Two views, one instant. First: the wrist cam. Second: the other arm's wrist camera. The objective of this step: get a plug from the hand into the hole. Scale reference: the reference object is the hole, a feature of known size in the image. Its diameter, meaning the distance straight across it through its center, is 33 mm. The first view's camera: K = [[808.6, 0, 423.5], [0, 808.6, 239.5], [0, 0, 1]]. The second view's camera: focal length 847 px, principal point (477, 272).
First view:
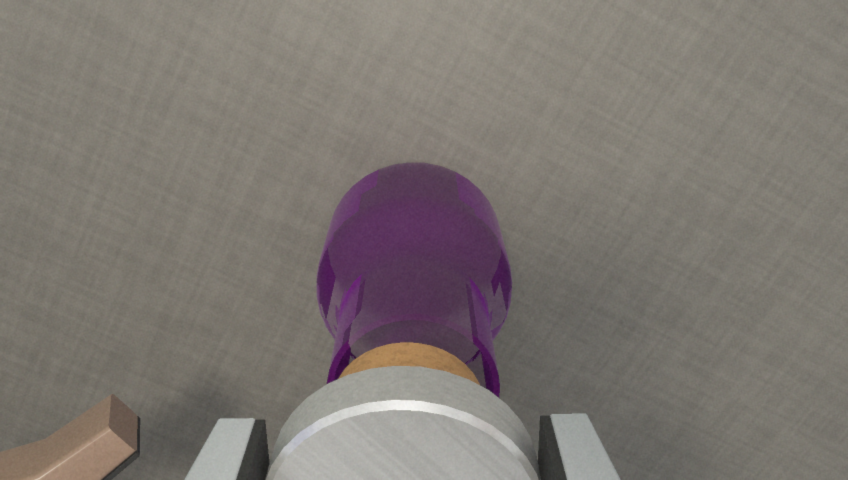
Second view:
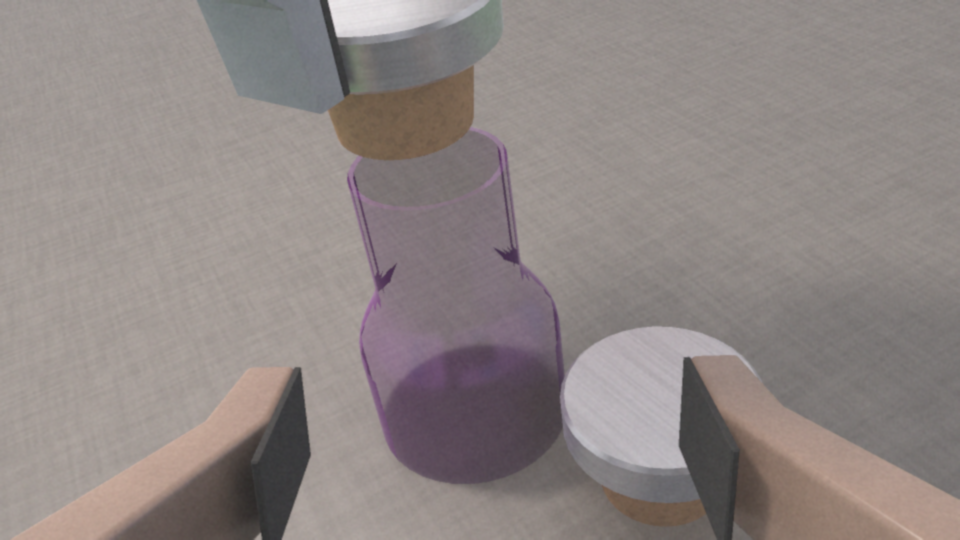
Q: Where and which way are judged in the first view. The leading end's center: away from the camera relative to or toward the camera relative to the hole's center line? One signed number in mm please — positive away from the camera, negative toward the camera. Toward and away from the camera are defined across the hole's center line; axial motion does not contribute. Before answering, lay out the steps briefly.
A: The first view: leading end at (408, 407), hole at (413, 391)
The second view: leading end at (405, 122), hole at (426, 164)
Let g be the gap along the axis, d the offset away from the first view's camera, and s the offset to the right in the first view
s ≈ -1.0 mm
In the first view it looks 3.1 mm out along the axis: 0.54 g + 0.84 d = 3.1
In the second view it looks 9.6 mm out along the axis: 0.87 g - 0.34 d + 0.36 s = 9.6
Solving: g = 10.3 mm, d = -2.9 mm
Answer: -2.9
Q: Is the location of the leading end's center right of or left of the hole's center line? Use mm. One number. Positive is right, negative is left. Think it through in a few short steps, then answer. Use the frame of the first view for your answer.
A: Leading end at (408, 407), hole at (413, 391)
Gap along the axis ≈ 10.4 mm
Pushed straight in, it lands at (408, 379)
Its miss has a component of 5.0 px left
Scale that way ≈ 4.88 px/mm
Offset = 5.0 / 4.88 = 1.0 mm
Answer: -1.0
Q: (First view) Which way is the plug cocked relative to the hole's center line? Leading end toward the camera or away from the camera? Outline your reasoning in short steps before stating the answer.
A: Leading end at (408, 407)
10 mm back along its center line: (406, 441)
If it were straight, that would be at (407, 439)
The difference has a component of 2.3 px away from the camera
At about 4.61 px/mm, that's 2.3 / 4.61 = 0.5 mm
Its back end leans asin(0.5 / 10) = 3° that way, so its leading end points toward the camera
Answer: toward
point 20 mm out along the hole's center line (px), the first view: (412, 451)
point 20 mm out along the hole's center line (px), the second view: (410, 81)
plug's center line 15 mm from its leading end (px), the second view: (393, 57)
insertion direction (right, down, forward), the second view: [0.13, 0.78, 0.61]
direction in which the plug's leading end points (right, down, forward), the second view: [0.10, 0.76, 0.64]
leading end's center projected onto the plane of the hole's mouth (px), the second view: (413, 164)
